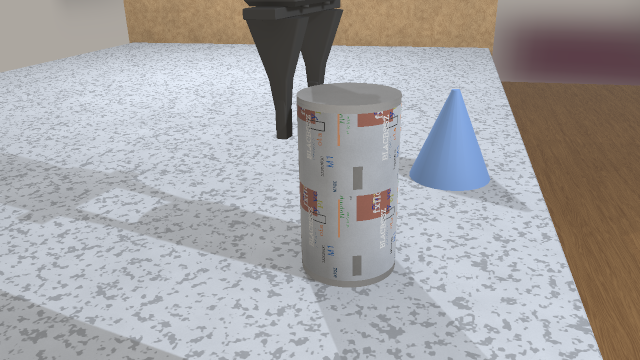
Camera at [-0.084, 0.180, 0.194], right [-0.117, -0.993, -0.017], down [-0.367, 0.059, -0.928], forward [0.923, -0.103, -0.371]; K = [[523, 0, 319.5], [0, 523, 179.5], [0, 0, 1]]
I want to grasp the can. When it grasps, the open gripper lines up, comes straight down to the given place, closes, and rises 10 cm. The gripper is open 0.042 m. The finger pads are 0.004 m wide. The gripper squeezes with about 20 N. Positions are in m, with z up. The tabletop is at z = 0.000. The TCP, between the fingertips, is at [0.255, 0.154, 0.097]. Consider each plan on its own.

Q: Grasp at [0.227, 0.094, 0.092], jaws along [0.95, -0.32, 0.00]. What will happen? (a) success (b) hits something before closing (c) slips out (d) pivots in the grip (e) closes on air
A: c

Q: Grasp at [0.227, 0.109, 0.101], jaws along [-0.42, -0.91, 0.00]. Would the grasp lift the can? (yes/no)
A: no
